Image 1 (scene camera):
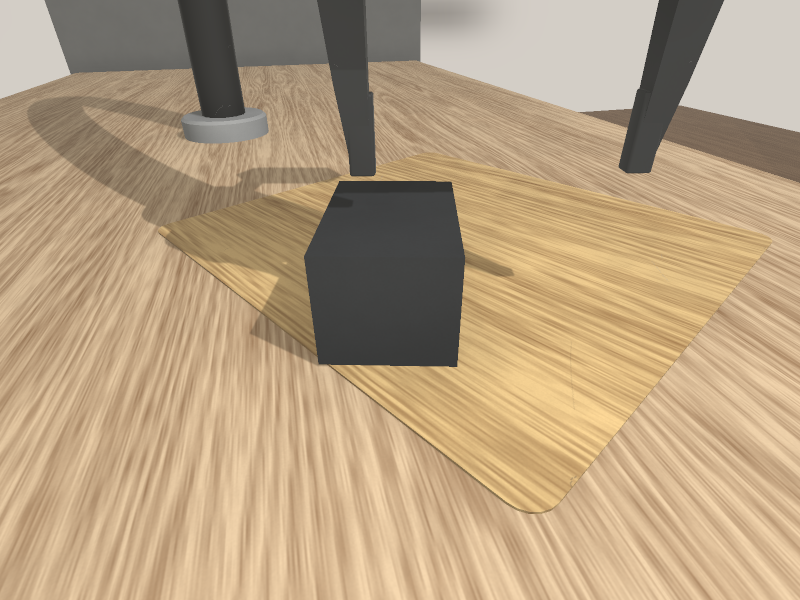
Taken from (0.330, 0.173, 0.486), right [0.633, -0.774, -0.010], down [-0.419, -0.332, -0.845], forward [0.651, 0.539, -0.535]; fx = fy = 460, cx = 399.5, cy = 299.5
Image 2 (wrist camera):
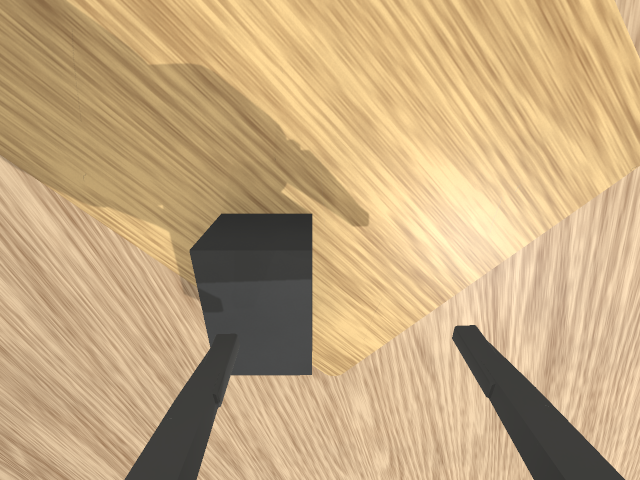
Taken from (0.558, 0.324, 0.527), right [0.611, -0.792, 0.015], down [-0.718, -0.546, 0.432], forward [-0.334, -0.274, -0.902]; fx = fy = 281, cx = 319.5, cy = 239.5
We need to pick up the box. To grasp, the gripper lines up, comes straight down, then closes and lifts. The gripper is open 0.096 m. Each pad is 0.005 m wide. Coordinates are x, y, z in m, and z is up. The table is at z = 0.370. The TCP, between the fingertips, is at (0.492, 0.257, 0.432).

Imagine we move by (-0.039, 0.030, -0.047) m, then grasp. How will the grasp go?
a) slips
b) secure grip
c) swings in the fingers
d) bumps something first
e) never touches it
b

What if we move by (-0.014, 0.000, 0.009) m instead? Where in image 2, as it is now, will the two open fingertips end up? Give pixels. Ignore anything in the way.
(218, 373) and (437, 365)

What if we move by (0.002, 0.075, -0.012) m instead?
(91, 233) and (324, 225)

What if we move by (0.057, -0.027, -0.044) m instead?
(354, 238) and (528, 232)

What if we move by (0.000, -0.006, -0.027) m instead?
(261, 307) and (438, 301)

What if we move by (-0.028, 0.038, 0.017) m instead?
(107, 371) and (353, 362)
